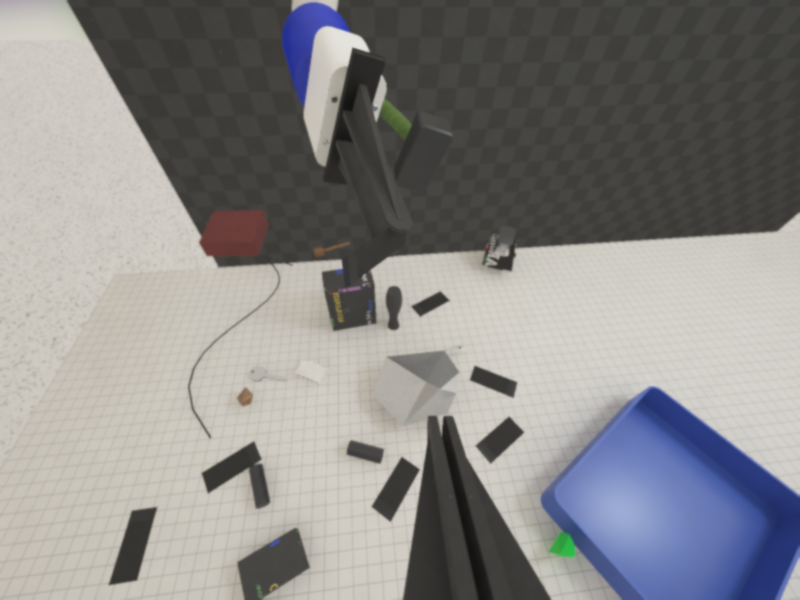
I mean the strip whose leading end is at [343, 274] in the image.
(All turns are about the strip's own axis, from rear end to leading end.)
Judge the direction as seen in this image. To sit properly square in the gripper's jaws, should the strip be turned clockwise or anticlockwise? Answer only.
clockwise
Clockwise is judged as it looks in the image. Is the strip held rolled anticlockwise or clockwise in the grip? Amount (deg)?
anticlockwise, 18 deg
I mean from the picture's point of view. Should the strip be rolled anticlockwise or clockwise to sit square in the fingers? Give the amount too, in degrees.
clockwise, 18 deg
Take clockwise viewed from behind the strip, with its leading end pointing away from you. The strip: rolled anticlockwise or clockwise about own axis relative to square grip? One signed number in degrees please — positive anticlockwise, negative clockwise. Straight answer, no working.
-18
